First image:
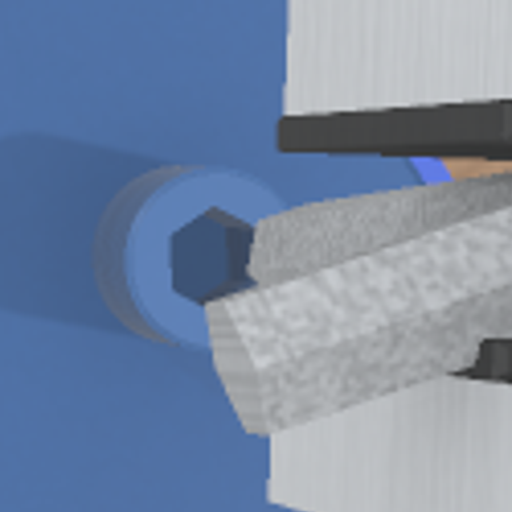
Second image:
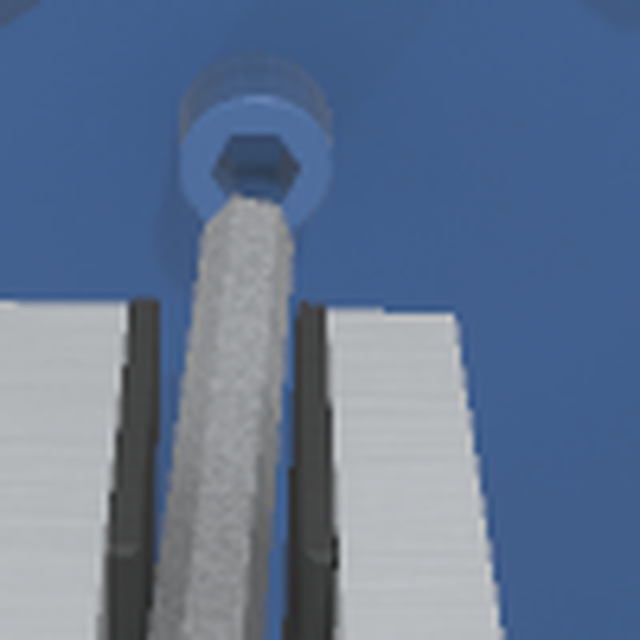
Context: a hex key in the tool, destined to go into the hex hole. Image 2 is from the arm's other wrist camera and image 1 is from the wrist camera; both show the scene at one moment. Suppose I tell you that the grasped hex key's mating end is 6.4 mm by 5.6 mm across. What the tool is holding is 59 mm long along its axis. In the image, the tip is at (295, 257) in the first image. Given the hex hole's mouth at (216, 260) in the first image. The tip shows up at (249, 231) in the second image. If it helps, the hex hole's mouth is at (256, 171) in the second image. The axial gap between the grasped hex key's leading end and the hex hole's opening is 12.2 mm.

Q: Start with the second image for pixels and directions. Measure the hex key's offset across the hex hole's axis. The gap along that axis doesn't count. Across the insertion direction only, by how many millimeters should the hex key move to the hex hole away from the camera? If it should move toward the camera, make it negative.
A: +1.2 mm
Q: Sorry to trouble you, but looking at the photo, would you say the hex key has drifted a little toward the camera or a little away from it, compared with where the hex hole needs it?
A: toward
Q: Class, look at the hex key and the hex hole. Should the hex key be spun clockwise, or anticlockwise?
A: anticlockwise
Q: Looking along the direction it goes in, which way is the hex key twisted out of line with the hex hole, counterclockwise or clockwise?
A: It's twisted 15.1° clockwise out of line.
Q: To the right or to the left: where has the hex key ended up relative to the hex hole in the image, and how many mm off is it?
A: To the left, 0.7 mm
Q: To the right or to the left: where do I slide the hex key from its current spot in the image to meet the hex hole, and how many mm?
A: To the right, 0.7 mm
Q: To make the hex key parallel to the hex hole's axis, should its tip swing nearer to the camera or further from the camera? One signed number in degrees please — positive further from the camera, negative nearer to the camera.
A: +2.0
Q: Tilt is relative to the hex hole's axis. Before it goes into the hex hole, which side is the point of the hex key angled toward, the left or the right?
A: It's angled toward the right.
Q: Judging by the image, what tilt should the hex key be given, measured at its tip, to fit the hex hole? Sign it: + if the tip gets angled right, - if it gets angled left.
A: -4.0°
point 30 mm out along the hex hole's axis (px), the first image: (380, 283)
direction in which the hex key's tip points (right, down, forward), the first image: [-0.07, 0.01, 1.00]
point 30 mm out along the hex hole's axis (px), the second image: (264, 372)
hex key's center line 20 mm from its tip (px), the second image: (233, 384)
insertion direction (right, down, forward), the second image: [-0.01, -0.57, 0.82]
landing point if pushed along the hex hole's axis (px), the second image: (246, 157)
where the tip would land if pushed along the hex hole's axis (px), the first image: (234, 249)
